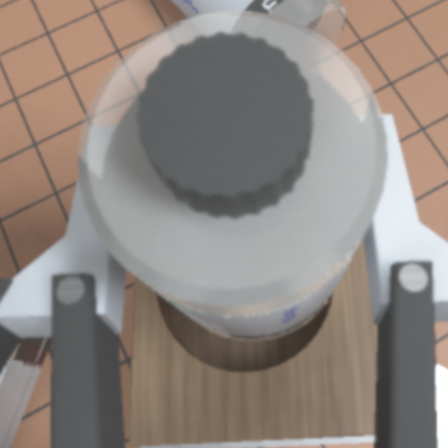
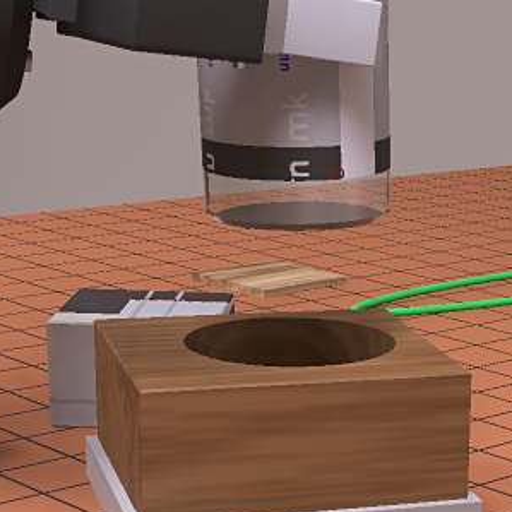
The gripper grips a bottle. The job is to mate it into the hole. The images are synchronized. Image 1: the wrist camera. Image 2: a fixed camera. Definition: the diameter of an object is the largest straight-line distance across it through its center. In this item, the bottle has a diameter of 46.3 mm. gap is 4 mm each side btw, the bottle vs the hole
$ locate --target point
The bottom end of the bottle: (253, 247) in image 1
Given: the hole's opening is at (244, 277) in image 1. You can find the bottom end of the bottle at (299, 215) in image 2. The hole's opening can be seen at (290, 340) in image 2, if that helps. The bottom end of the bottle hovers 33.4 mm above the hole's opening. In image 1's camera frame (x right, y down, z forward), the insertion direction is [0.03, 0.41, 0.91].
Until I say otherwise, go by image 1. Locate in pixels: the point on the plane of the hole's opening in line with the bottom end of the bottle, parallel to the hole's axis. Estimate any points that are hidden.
(257, 272)
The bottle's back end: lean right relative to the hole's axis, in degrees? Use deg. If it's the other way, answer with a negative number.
0
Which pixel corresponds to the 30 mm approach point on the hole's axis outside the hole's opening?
(239, 256)
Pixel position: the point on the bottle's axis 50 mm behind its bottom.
(242, 198)
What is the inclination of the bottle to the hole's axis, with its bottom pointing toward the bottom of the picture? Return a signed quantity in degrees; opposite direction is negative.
-2
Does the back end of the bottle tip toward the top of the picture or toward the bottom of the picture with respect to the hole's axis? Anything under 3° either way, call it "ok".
ok
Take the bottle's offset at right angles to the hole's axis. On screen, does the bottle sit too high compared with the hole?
Yes
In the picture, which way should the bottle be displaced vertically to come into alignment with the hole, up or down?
Down
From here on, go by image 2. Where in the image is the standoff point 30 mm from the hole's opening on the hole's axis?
(290, 226)
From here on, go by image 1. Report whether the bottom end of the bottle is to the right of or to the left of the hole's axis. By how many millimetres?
right, 3.8 mm
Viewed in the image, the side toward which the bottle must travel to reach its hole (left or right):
Left
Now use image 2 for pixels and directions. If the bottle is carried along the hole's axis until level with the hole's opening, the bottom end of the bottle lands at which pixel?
(299, 344)
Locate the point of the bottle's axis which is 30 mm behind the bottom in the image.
(294, 95)
